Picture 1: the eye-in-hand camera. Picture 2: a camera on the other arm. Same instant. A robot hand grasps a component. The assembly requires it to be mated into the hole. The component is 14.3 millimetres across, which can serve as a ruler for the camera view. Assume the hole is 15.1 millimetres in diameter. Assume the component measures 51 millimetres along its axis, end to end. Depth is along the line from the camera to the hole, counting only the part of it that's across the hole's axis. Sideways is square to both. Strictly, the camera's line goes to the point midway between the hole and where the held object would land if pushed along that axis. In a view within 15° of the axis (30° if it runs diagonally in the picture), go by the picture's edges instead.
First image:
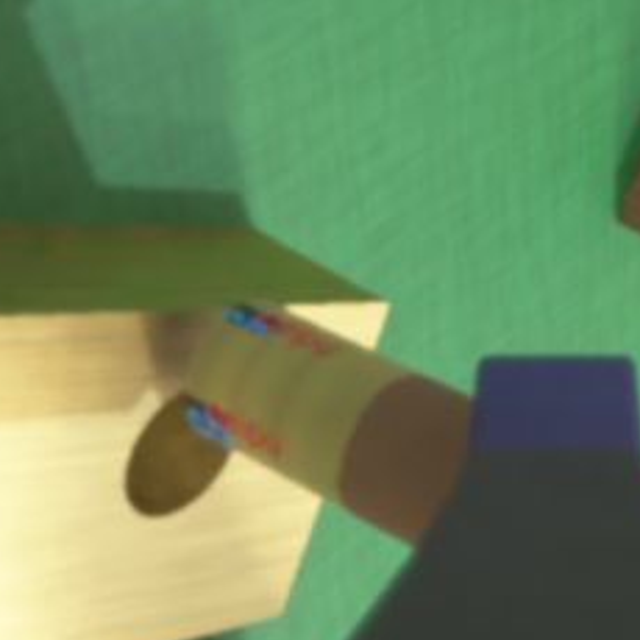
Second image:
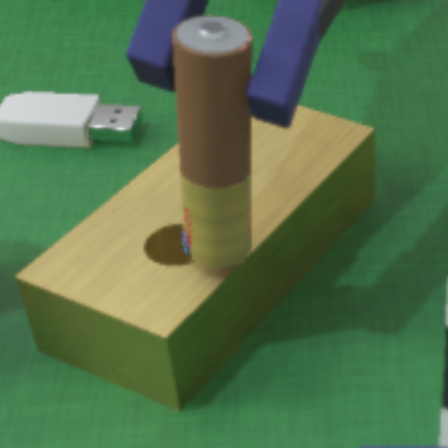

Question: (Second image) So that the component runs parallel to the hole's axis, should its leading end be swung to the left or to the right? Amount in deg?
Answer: 5 degrees right
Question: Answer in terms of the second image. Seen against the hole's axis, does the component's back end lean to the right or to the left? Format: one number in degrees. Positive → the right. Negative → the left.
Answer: 5
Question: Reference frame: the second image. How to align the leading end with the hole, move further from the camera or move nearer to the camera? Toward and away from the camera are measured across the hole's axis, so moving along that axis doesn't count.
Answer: Further
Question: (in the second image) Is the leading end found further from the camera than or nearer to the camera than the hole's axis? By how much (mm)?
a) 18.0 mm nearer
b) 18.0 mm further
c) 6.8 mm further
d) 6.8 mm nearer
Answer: d
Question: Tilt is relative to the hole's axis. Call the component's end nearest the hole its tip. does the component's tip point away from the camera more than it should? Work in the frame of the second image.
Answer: yes
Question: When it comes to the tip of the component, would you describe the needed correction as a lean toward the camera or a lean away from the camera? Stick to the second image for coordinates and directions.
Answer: Toward
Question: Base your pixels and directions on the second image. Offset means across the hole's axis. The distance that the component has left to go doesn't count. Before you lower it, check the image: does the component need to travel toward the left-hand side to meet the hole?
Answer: Yes
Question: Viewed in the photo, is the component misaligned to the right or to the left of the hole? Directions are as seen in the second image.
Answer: Right
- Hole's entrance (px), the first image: (184, 450)
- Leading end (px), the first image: (238, 367)
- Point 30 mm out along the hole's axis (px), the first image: (404, 599)
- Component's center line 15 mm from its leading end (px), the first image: (349, 424)
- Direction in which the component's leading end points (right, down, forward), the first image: [-0.79, -0.30, 0.54]
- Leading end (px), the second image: (217, 246)
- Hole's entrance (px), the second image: (178, 244)
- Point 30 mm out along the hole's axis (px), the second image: (159, 126)
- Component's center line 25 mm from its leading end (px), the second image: (215, 148)
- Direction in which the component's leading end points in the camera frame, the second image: [-0.10, 0.72, 0.69]
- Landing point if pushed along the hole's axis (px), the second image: (219, 258)
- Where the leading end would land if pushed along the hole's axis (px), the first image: (214, 353)
